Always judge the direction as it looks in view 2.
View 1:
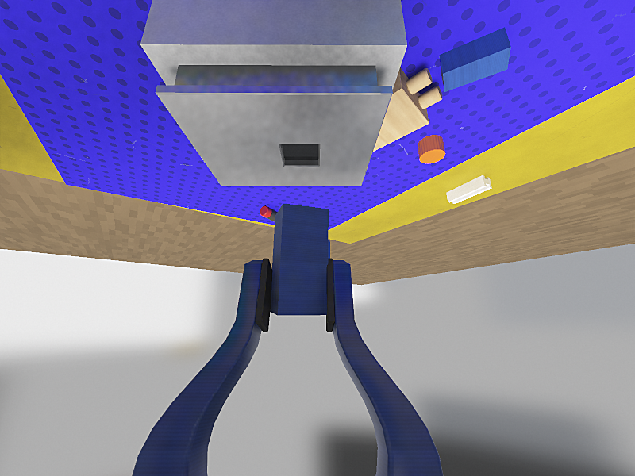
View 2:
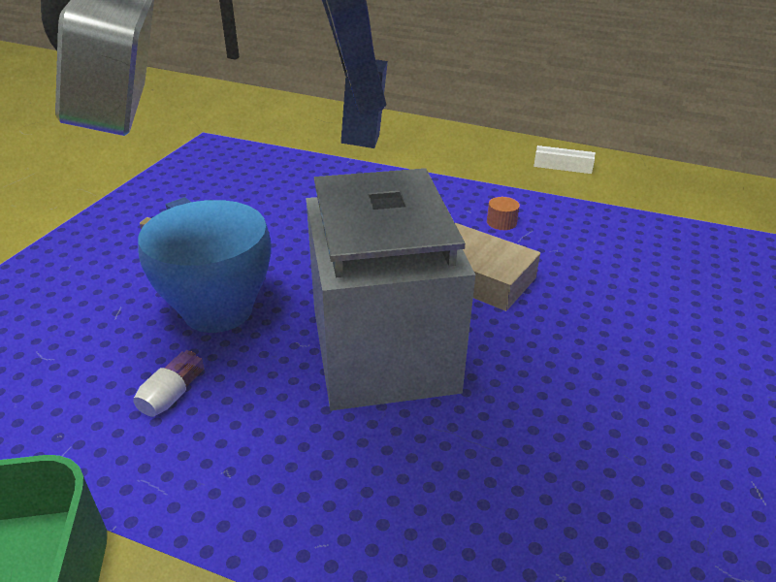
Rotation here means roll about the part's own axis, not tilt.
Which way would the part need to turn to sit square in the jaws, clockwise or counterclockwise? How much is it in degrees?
Counterclockwise, 18°
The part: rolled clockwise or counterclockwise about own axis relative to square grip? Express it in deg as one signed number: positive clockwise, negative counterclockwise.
18
